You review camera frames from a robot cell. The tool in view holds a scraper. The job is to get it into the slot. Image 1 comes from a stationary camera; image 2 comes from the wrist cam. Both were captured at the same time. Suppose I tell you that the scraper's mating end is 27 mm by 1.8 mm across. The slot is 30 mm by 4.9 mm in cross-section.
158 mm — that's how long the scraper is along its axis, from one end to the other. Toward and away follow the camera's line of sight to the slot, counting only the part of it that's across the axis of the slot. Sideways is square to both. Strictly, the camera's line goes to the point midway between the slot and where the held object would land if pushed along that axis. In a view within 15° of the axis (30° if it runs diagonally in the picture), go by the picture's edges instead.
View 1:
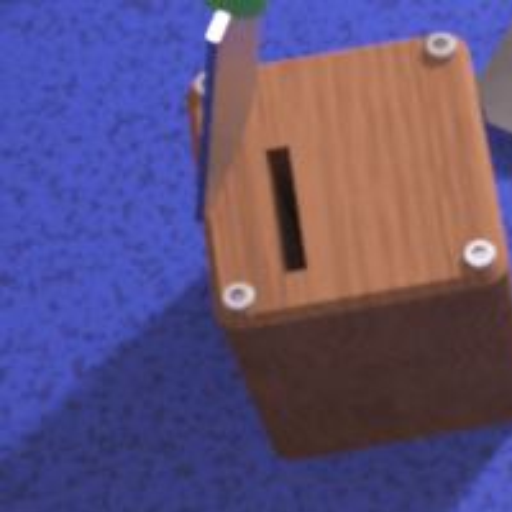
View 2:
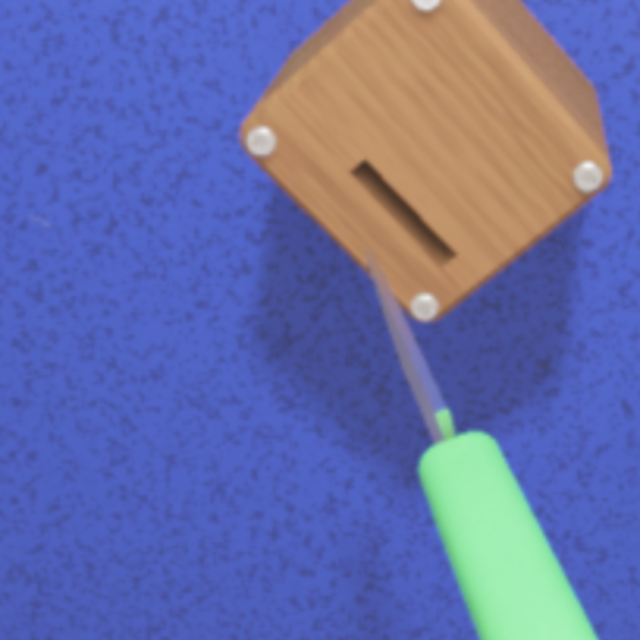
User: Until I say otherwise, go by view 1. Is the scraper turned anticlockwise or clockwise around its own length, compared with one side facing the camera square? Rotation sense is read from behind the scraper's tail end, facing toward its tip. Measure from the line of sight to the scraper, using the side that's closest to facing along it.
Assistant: clockwise
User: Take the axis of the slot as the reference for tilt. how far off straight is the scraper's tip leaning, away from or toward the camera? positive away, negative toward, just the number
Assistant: +12°
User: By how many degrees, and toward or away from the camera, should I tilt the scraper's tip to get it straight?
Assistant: 12 degrees, toward the camera.
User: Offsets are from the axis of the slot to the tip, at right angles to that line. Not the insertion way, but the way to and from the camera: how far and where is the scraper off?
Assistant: 3.5 mm too close to the camera
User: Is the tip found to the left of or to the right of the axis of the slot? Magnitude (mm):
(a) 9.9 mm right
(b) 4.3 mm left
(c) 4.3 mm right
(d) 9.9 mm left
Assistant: d
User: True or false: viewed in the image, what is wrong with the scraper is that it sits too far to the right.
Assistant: False
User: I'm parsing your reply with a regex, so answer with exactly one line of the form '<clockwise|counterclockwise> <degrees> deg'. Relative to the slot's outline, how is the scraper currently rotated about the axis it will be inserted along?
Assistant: clockwise 27 deg
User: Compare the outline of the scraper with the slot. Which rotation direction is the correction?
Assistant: Counterclockwise
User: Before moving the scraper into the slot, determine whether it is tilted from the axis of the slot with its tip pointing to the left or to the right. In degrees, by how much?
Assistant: 12° left
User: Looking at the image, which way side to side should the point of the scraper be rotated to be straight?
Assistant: Right
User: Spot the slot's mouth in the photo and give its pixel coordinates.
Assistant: (286, 208)
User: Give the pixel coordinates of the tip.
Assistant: (222, 181)
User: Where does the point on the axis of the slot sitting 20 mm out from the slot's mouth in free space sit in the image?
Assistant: (266, 150)
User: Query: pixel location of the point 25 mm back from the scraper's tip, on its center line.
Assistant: (227, 119)
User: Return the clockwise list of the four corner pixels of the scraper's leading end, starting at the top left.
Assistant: (229, 158), (233, 160), (215, 205), (210, 203)
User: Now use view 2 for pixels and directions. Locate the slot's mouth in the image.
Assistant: (404, 214)
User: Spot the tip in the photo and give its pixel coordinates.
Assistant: (380, 292)
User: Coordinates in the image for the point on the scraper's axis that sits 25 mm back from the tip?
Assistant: (403, 344)
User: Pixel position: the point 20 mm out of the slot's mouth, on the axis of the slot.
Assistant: (395, 250)
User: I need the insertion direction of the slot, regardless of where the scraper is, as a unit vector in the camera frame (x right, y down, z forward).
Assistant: [0.01, -0.41, 0.91]
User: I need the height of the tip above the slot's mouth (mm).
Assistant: 19.4
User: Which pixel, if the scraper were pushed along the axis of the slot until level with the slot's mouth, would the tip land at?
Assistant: (389, 254)
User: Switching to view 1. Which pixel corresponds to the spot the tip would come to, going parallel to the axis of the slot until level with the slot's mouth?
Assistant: (243, 237)
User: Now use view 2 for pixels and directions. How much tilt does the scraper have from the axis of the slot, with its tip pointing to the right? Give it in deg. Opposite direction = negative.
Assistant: -15
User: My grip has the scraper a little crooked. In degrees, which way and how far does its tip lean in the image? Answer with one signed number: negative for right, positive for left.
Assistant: 15°
